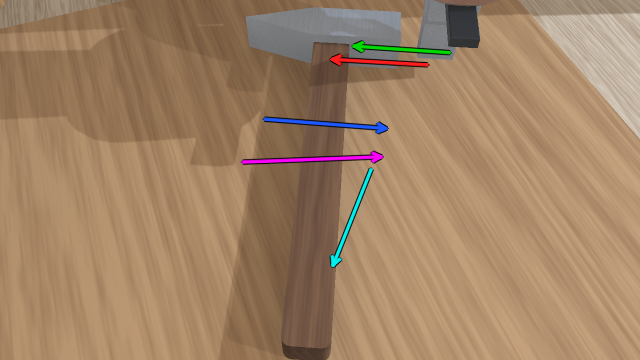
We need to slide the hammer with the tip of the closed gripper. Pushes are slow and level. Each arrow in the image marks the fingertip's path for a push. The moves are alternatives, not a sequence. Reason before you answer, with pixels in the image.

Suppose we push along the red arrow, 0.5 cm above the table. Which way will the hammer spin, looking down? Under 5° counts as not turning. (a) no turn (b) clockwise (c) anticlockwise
Center of mass: (336, 51)
Path: (427, 64) to (332, 59)
Looking along the push, its line passes 0.1 cm left of the center of mass.
That leaves almost no lever to turn it.
Answer: a

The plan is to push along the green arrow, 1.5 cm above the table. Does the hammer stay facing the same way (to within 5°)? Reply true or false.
Center of mass: (336, 51)
Path: (449, 52) to (354, 46)
Looking along the push, its line passes 0.2 cm right of the center of mass.
That leaves almost no lever to turn it.
Answer: true
